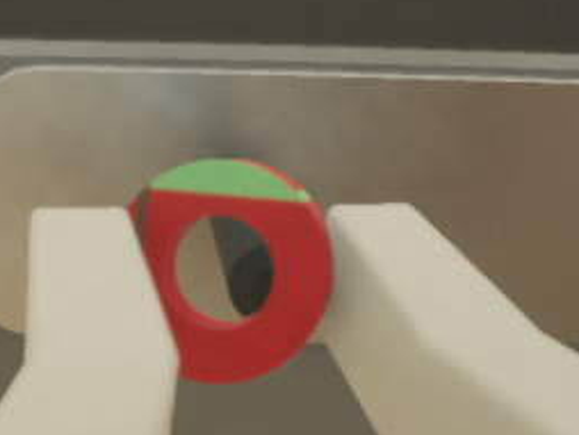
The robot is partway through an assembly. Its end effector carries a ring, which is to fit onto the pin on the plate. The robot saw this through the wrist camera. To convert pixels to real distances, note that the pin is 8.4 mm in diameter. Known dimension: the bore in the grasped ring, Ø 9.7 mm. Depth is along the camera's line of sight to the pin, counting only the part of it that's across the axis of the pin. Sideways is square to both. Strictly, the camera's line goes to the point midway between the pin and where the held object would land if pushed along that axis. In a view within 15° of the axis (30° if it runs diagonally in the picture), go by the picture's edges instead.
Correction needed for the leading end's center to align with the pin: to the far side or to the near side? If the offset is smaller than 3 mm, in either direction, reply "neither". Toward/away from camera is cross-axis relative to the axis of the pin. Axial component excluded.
far side
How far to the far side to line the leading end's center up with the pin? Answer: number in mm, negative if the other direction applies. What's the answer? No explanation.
6
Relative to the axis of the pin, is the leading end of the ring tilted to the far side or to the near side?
far side
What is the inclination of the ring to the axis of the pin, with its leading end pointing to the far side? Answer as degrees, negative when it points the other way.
17
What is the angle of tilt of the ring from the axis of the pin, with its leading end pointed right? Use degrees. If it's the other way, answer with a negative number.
10
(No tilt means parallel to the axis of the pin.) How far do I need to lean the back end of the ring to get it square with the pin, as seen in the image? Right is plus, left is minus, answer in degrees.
10°
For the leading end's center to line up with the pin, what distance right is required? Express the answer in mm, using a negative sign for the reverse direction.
3
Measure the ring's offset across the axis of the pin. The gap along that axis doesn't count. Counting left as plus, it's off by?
3 mm
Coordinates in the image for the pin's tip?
x=273, y=290
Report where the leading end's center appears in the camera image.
x=228, y=266
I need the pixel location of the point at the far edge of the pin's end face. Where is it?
x=279, y=311
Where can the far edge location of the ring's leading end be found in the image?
x=255, y=369
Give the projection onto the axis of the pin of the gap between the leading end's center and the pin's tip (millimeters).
7
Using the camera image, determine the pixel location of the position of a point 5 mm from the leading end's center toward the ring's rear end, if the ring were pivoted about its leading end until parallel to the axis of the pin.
x=233, y=284
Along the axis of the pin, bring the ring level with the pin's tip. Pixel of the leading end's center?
x=221, y=242
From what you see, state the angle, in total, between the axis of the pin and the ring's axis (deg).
20
